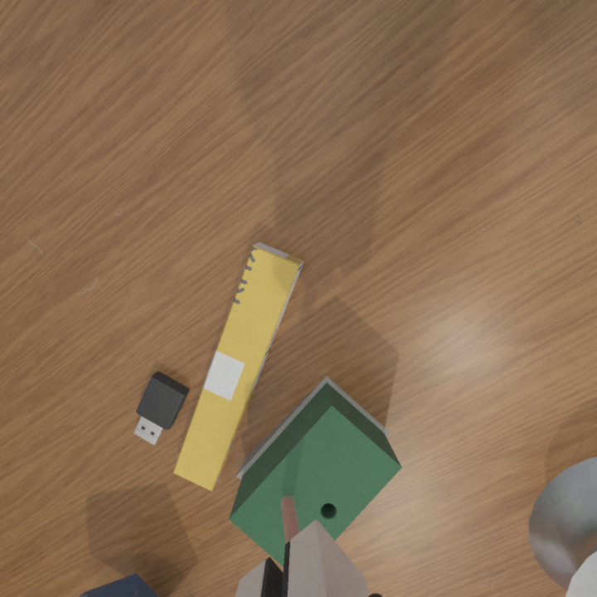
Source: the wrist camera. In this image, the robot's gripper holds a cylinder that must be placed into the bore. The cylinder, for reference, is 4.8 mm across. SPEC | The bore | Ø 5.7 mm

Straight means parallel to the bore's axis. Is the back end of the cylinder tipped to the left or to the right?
right
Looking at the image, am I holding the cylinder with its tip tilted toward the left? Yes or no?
Yes
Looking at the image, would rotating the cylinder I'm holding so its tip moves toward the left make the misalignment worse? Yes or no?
Yes
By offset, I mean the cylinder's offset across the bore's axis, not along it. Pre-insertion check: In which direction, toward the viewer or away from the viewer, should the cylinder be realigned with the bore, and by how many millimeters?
Away from the viewer, 5 mm
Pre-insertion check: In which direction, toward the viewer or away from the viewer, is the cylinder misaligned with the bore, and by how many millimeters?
Toward the viewer, 5 mm
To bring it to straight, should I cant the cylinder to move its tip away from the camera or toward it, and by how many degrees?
Tip away from the camera, 3.6°
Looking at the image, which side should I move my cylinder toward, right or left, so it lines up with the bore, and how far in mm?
Right, 15 mm
